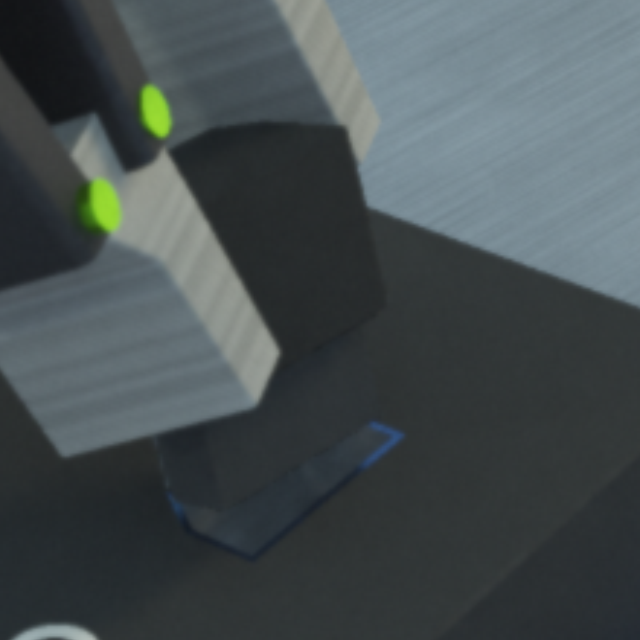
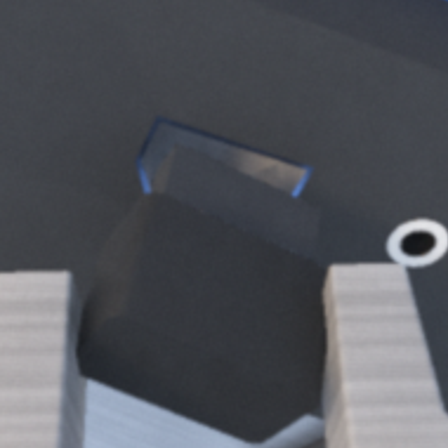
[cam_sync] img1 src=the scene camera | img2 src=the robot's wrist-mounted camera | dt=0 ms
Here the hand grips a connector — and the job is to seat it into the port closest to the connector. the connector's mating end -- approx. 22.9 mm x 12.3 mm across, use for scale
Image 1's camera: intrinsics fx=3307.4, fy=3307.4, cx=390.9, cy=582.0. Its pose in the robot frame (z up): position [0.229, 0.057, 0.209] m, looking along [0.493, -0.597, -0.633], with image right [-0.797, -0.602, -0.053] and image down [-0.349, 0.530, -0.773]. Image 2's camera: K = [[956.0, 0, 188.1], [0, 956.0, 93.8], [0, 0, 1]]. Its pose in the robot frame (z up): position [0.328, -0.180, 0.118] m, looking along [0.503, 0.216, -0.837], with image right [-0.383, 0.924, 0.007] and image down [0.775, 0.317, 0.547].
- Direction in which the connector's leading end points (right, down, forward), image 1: [0.22, 0.89, 0.40]

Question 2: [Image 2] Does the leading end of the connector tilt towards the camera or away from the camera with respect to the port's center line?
Towards

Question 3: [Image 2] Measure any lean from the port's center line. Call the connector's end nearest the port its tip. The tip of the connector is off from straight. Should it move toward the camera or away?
away
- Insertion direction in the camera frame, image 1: [0.05, 0.77, 0.63]
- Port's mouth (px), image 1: (275, 473)

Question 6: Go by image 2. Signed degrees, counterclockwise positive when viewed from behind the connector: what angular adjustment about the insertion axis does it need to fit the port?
+4
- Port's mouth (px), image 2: (217, 178)
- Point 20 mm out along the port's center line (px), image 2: (222, 273)
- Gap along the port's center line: 3.4 mm
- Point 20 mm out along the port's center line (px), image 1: (259, 310)
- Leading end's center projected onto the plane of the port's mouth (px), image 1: (265, 484)
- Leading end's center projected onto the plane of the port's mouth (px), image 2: (229, 180)

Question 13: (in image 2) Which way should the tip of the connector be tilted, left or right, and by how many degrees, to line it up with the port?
Left, 13 degrees
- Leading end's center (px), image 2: (230, 195)
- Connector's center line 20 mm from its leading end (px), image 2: (205, 314)
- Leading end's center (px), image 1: (262, 457)
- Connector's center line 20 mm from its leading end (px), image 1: (215, 271)

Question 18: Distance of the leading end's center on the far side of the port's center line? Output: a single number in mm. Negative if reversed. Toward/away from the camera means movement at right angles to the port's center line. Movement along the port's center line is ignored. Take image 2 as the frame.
0.6
